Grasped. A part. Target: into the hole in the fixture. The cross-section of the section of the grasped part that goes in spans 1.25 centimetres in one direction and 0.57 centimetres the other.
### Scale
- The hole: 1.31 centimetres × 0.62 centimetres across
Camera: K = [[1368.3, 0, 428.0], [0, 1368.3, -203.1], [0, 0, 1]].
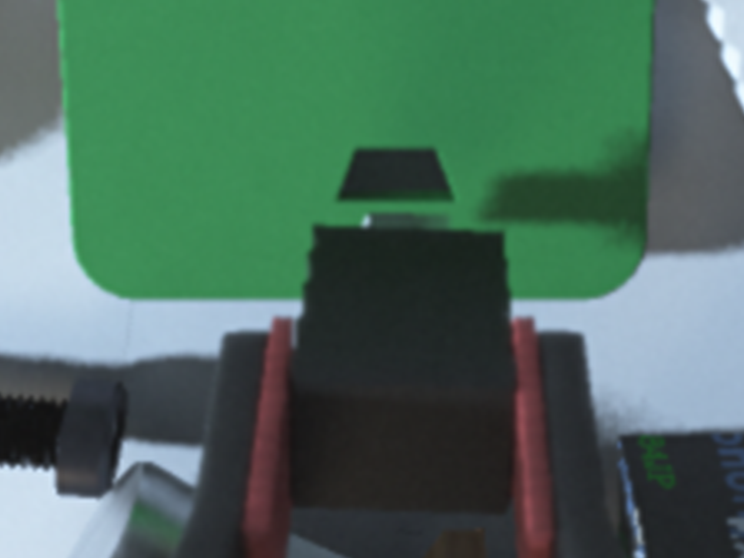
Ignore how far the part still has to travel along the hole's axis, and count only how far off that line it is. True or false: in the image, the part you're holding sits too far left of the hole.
False

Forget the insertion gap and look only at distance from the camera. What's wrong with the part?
Too far from the camera.

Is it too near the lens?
No

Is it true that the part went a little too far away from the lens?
Yes
